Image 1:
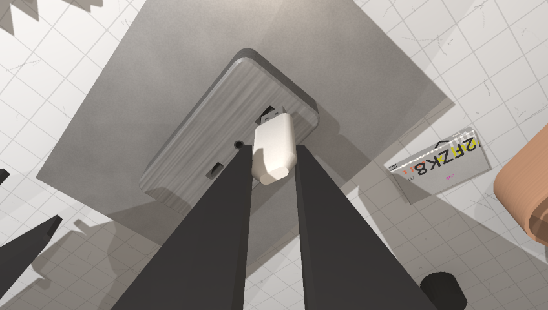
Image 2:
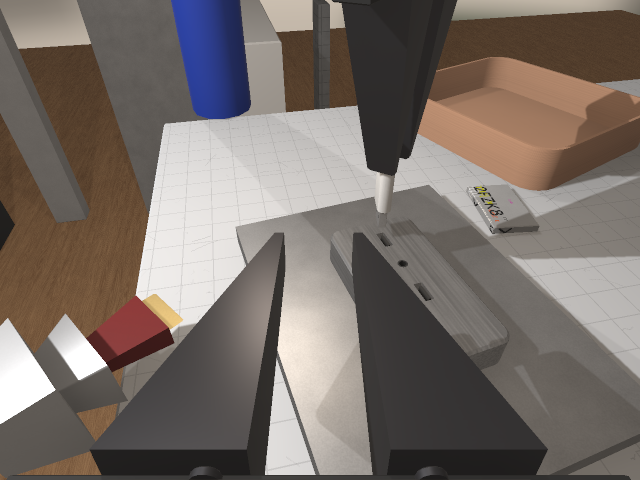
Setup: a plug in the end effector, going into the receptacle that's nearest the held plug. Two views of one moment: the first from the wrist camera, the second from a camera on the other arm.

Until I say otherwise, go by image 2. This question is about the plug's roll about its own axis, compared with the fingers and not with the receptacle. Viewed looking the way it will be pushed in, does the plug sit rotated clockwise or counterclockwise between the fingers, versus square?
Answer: counterclockwise
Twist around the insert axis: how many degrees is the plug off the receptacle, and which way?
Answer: 19°, clockwise
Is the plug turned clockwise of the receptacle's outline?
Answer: Yes.
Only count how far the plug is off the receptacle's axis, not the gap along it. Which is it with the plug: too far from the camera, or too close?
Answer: Too far from the camera, 5.7 mm.
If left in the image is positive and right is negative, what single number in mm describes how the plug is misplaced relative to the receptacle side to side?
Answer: +3.4 mm
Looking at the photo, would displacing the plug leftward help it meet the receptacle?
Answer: No
